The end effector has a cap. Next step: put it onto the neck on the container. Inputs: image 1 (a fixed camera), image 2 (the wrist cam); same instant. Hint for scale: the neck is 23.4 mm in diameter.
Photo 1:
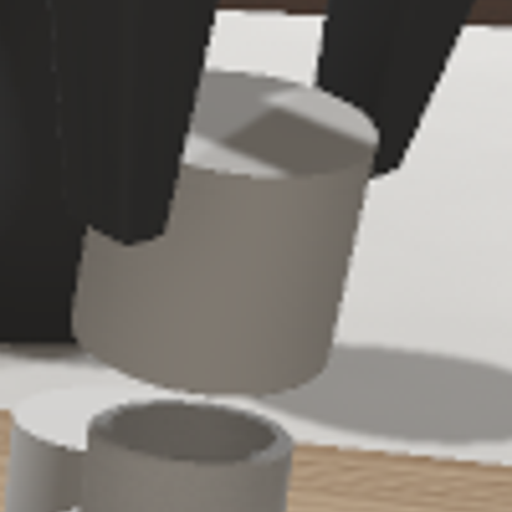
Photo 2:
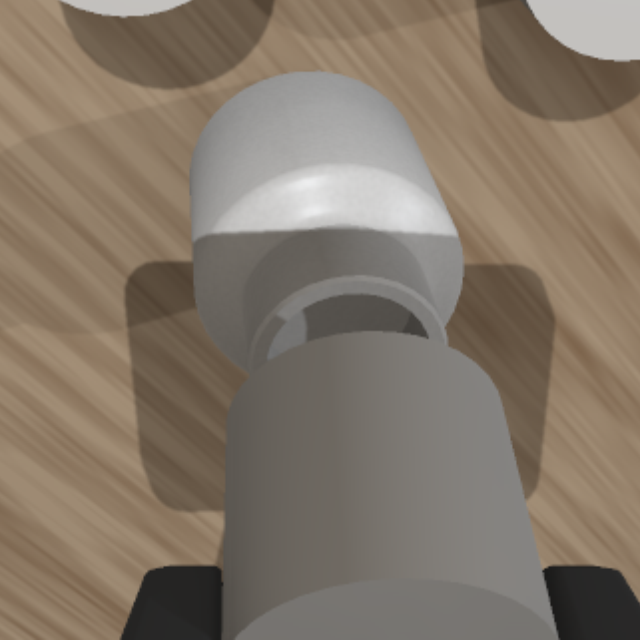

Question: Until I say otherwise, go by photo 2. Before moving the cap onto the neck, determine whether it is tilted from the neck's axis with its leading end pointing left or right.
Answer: right
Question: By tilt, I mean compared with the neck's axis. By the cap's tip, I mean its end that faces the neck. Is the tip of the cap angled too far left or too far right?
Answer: Too far right
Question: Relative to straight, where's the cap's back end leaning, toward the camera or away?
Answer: It's leaning away from the camera.
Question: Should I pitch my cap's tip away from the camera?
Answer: Yes.
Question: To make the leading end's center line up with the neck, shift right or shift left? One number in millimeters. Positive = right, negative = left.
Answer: 0.1
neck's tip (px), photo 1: x=191, y=430
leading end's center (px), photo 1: x=199, y=338
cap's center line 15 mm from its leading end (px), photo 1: x=222, y=219
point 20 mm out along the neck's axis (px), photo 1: x=210, y=265
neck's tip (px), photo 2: x=349, y=362
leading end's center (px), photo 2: x=363, y=426
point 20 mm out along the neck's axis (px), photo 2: x=379, y=489
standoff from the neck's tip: 11.2 mm
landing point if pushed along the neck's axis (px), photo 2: x=347, y=360
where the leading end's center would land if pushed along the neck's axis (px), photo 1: x=188, y=430
